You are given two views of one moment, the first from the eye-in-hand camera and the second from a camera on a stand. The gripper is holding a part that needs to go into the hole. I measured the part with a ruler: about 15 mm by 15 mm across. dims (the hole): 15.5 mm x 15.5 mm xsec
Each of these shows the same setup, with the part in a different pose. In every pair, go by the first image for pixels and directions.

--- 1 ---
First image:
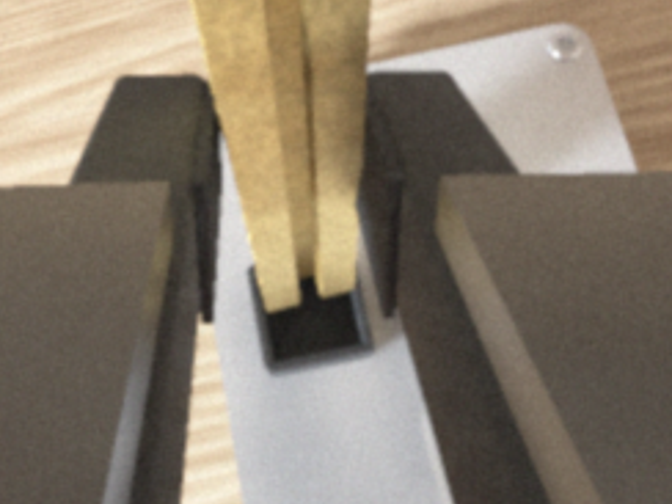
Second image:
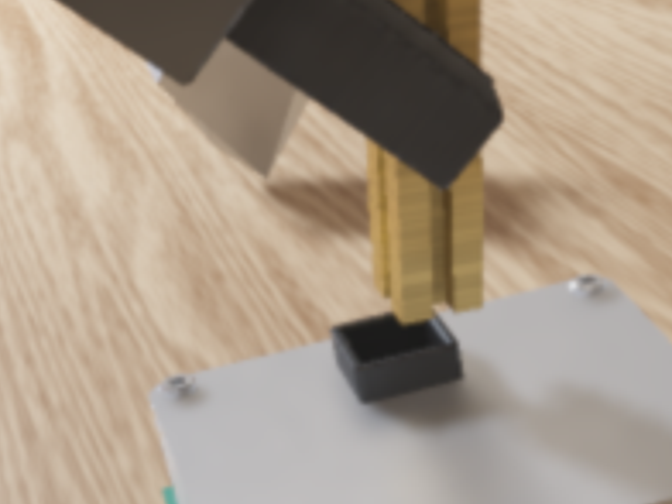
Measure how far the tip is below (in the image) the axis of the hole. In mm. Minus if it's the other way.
-7.2
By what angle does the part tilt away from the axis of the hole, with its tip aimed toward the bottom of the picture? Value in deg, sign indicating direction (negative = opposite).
6
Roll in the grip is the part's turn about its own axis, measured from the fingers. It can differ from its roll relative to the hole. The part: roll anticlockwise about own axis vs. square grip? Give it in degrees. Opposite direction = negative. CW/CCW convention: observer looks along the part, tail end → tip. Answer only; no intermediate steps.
12
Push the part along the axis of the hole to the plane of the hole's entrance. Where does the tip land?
(302, 266)

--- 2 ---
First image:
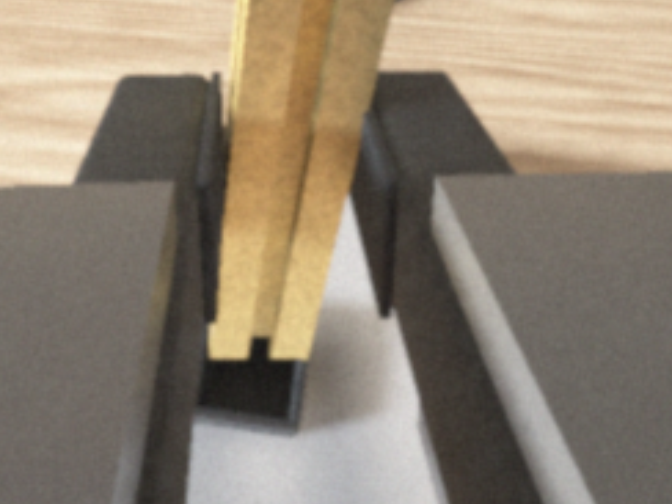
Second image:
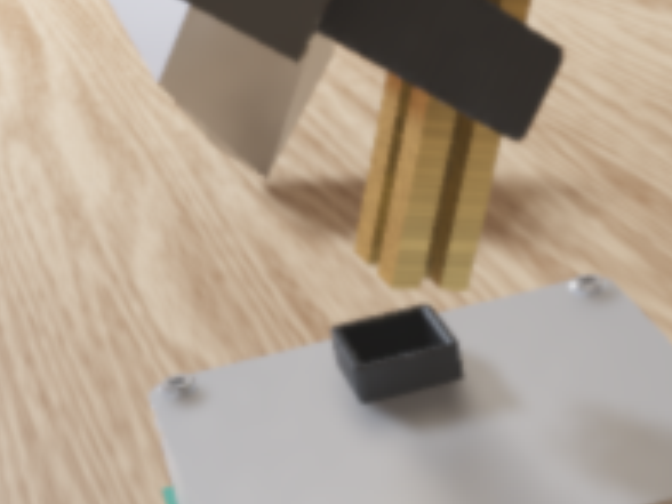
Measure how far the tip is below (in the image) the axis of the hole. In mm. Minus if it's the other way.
-4.8
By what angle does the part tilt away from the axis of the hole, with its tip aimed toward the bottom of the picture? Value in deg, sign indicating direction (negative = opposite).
19
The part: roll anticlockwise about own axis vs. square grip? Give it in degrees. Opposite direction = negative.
1
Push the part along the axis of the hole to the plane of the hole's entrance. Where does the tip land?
(256, 337)

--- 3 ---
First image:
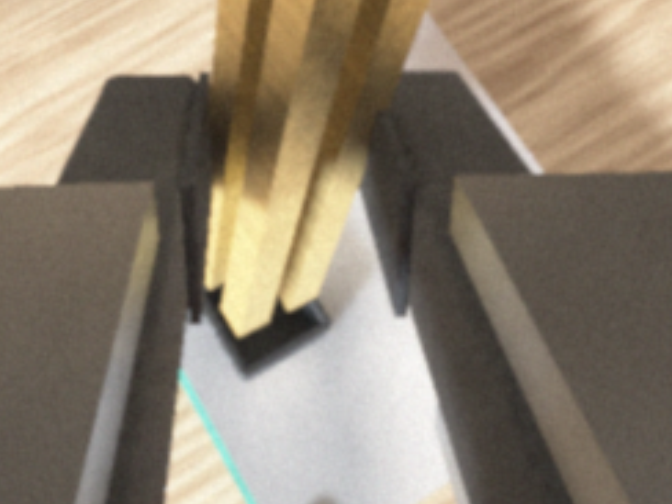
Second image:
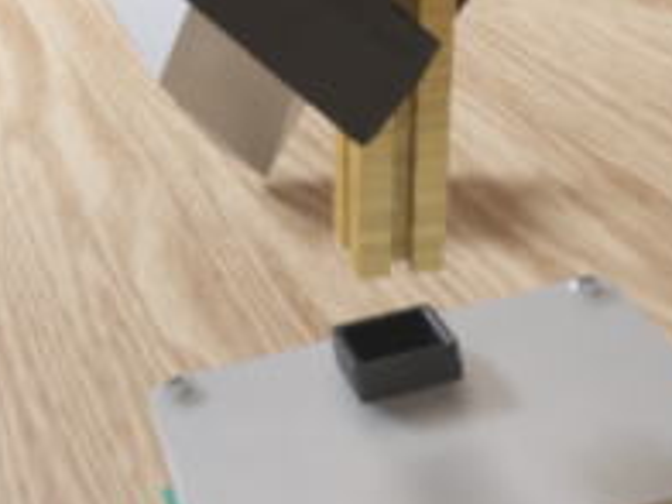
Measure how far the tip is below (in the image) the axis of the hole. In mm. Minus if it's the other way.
-1.3
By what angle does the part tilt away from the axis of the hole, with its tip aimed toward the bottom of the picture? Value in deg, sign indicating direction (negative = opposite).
12
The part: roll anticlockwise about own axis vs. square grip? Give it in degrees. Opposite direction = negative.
30
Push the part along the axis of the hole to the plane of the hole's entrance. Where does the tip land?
(256, 299)

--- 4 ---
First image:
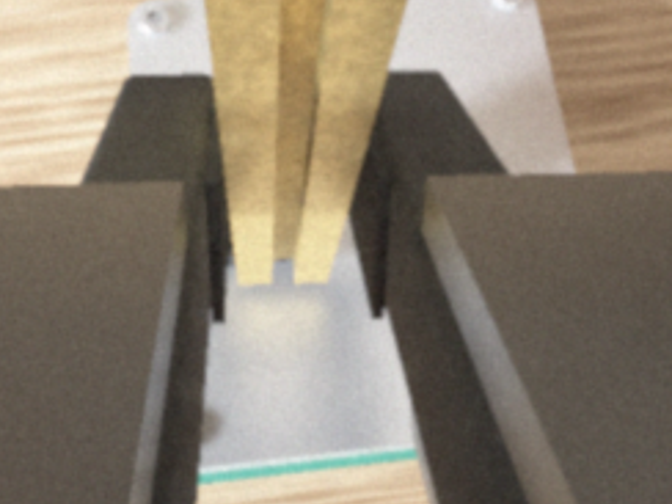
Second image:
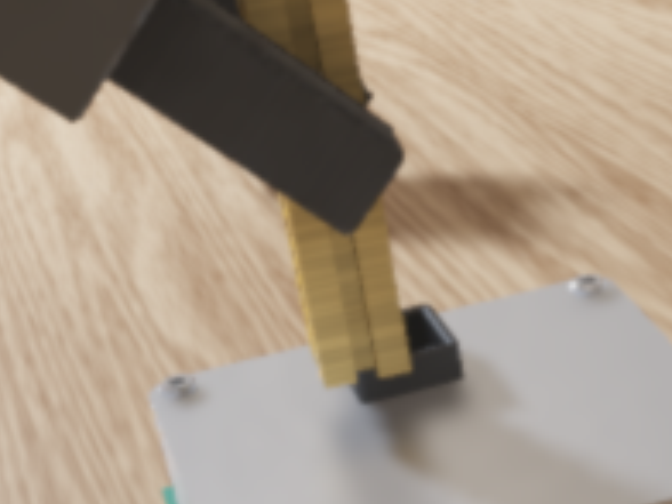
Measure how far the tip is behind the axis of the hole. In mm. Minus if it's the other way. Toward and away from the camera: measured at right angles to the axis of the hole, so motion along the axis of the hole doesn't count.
-7.4
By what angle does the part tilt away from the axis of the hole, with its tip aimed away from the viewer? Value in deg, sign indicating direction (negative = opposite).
0
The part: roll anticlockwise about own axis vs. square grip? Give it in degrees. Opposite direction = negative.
0
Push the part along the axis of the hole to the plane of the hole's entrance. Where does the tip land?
(281, 241)

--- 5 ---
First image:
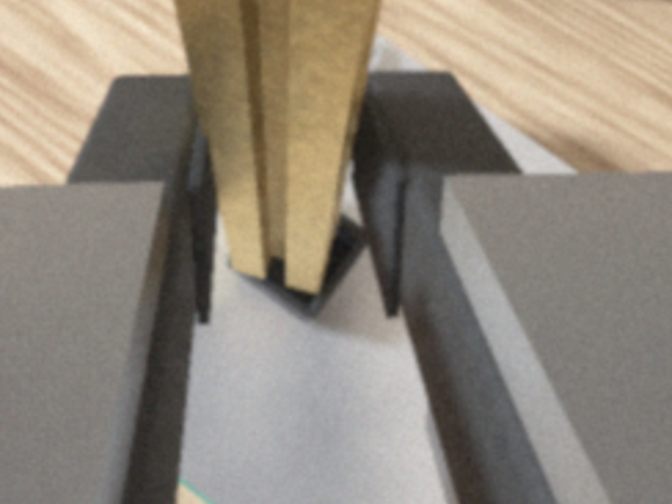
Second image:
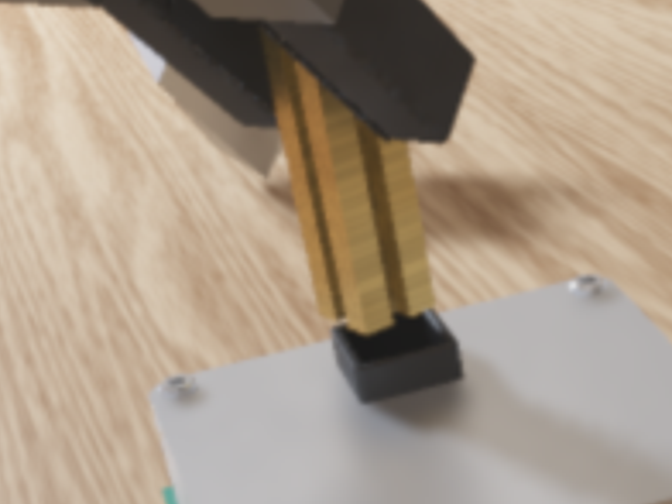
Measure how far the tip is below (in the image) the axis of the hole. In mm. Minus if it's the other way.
0.1
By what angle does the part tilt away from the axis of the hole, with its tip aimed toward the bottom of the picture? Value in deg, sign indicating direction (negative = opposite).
3
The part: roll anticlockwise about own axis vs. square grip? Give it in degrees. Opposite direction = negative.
-18
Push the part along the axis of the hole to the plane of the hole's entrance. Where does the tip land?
(285, 245)

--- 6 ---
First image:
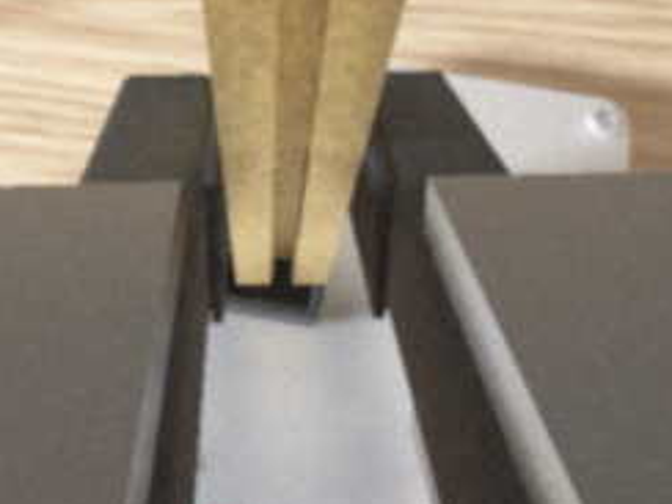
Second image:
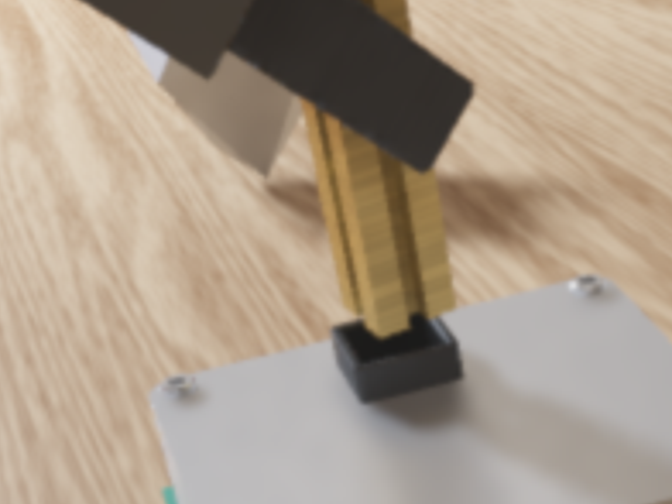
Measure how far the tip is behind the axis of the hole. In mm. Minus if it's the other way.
1.5
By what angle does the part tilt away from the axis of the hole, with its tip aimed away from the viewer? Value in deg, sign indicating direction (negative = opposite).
1
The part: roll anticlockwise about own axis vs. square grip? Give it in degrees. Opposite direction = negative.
-2
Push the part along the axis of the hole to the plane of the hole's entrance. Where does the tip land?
(281, 249)
